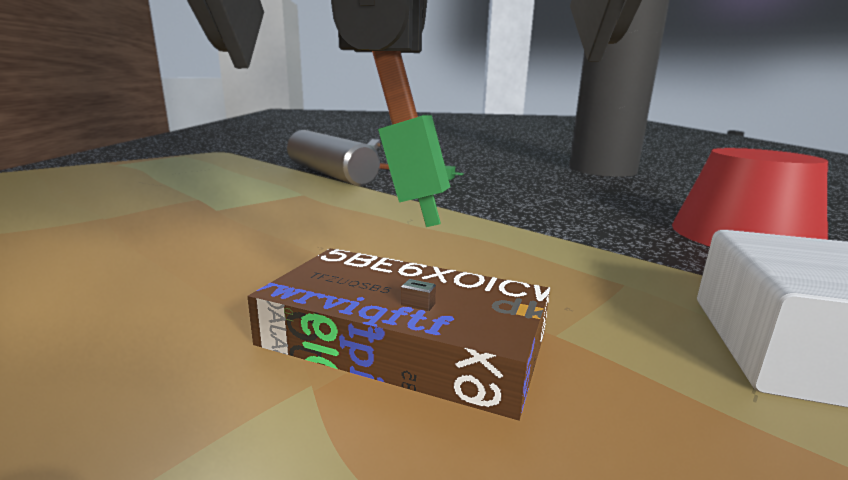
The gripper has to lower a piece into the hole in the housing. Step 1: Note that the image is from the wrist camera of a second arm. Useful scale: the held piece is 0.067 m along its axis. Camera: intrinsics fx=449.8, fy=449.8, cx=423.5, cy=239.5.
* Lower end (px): (433, 225)
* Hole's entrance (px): (418, 284)
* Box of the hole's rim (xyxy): [411, 282, 426, 286]
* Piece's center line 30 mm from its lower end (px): (398, 95)
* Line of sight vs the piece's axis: 81°
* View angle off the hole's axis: 65°
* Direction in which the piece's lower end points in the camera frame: [0.26, 0.95, 0.18]

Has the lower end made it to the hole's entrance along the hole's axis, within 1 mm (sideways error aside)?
No
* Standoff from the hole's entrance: 16 mm
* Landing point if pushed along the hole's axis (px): (431, 286)

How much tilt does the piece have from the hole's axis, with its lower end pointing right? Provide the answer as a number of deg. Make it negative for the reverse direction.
17

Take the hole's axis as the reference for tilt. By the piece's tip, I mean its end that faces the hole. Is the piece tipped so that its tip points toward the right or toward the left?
Its tip points toward the right.

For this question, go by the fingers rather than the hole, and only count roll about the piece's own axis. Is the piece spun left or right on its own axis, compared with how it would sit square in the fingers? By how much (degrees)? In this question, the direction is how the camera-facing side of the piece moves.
Can't tell exactly from this view: somewhere between 9° left and 21° right. A closer look or another angle would help.

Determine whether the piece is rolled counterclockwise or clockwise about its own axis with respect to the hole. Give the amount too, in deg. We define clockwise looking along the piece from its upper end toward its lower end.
Can't tell exactly from this view: probably between 12° clockwise and 18° counterclockwise. A closer look or another angle would help.

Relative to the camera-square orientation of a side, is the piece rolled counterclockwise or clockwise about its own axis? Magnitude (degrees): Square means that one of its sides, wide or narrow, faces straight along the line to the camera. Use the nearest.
Hard to tell from this view: somewhere between 23° clockwise and 7° counterclockwise. A closer look or another angle would help.

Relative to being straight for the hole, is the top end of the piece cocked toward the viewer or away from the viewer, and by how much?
Away from the viewer, 9°

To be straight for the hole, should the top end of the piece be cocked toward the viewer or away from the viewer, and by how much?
Toward the viewer, 9°

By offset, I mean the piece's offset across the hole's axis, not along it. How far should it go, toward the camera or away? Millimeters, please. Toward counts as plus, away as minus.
-1 mm

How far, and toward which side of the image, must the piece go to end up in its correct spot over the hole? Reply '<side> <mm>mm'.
left 3mm

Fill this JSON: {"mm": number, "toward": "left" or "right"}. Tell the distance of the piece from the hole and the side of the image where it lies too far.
{"mm": 3, "toward": "right"}
